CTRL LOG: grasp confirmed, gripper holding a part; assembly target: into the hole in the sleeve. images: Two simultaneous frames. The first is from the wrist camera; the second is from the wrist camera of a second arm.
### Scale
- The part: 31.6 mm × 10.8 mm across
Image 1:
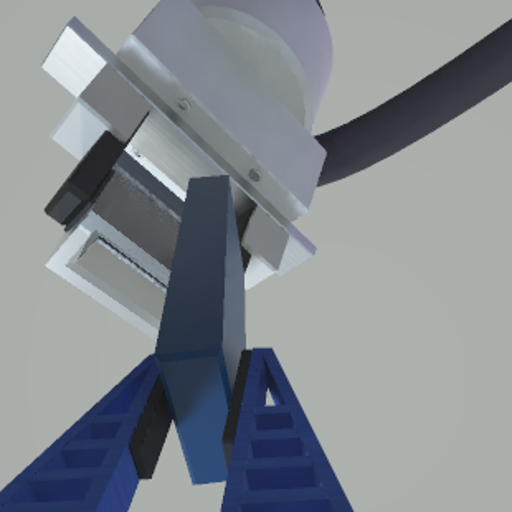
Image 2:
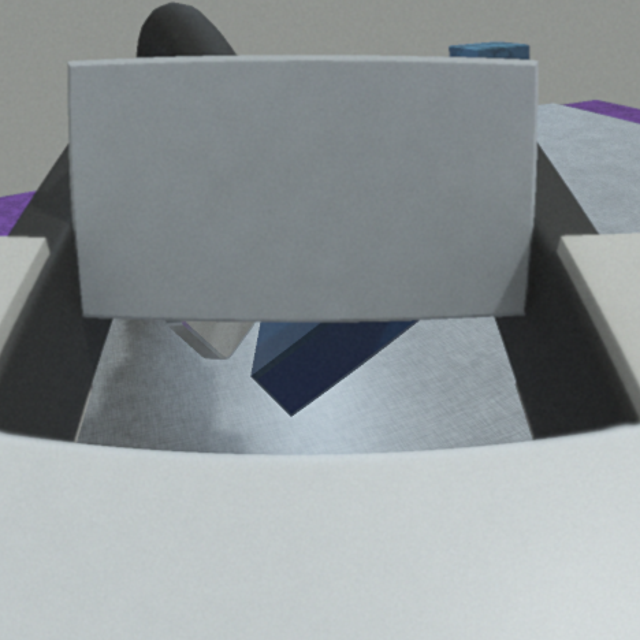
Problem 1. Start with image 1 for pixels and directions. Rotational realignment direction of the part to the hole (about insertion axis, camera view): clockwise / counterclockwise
counterclockwise
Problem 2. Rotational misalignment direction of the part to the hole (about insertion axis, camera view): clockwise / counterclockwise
clockwise
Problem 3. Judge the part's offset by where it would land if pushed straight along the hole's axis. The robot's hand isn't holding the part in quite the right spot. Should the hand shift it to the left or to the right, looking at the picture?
It should shift it to the left.
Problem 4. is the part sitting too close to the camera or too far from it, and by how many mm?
too close to the camera, 25.3 mm
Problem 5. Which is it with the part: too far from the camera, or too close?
Too close to the camera, 25.3 mm.
